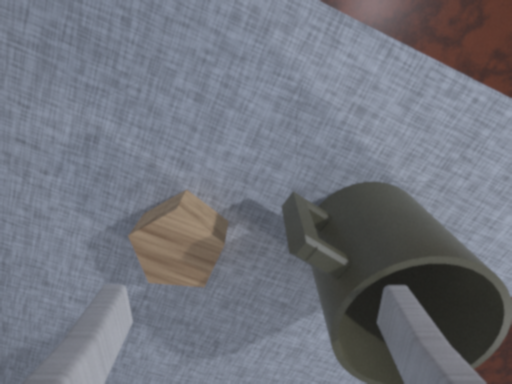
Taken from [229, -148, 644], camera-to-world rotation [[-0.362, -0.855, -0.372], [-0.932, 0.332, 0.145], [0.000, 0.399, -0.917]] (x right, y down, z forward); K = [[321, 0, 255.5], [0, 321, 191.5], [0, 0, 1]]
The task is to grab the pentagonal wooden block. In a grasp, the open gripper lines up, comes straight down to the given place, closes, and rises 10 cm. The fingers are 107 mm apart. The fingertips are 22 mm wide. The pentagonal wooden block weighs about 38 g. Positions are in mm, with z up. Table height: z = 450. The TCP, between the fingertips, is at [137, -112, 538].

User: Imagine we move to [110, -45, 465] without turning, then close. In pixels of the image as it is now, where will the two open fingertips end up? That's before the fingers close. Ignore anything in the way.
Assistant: [103, 284] and [256, 285]

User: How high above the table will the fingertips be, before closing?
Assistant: 15 mm

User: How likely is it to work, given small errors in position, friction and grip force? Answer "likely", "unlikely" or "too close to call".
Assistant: unlikely
